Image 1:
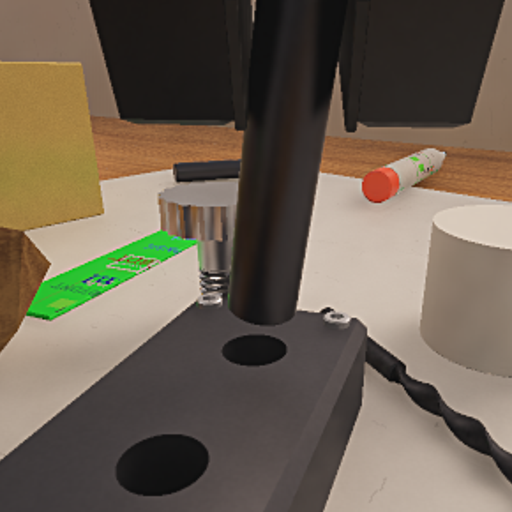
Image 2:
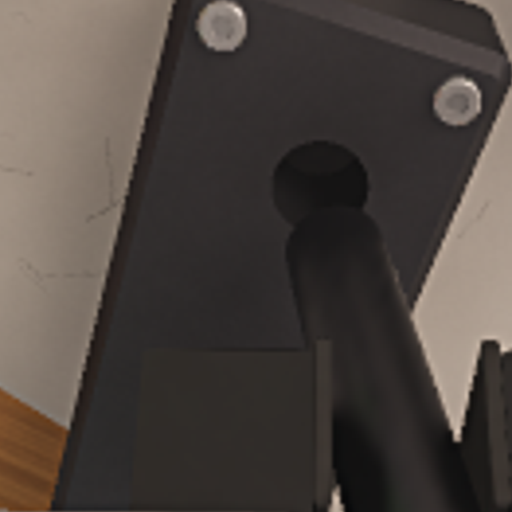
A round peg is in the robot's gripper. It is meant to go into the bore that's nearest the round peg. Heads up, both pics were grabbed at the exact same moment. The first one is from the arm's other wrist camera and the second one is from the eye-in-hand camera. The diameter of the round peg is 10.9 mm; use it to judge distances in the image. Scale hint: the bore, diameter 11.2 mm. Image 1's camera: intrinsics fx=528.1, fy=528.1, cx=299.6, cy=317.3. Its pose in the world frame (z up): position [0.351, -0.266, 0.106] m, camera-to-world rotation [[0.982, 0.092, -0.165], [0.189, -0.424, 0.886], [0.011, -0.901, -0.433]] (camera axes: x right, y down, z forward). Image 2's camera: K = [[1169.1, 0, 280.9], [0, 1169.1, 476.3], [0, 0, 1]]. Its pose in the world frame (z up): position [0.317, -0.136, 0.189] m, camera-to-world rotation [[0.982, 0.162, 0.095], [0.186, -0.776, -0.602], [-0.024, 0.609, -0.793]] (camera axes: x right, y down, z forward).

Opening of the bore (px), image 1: [254, 349]
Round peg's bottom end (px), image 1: [261, 309]
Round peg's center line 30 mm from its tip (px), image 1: [287, 110]
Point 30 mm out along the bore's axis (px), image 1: [249, 170]
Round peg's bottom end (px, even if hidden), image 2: [333, 248]
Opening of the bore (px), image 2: [319, 188]
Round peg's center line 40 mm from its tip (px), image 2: [403, 488]
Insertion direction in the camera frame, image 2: [0.02, -0.61, 0.79]
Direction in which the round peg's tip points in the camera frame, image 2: [-0.11, -0.65, 0.75]
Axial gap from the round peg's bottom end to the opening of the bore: 9 mm
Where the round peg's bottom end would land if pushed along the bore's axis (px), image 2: [333, 213]
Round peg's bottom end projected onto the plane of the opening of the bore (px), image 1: [262, 358]
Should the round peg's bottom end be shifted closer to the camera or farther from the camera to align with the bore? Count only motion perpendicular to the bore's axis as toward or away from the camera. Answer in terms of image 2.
Closer
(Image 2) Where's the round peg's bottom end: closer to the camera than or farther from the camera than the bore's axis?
Farther
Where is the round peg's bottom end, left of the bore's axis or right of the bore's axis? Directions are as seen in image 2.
Right
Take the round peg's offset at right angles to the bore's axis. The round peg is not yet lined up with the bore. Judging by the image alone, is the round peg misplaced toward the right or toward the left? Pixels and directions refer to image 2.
Toward the right
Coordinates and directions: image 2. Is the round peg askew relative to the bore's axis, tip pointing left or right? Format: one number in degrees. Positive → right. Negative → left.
-8
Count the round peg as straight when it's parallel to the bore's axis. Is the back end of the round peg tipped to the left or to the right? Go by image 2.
right
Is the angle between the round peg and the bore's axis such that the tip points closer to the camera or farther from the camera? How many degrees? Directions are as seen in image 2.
Closer, 4°
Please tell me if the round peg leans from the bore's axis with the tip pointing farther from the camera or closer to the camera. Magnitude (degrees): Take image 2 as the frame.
Closer, 4°
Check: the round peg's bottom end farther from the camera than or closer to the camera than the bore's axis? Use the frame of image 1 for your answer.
Closer
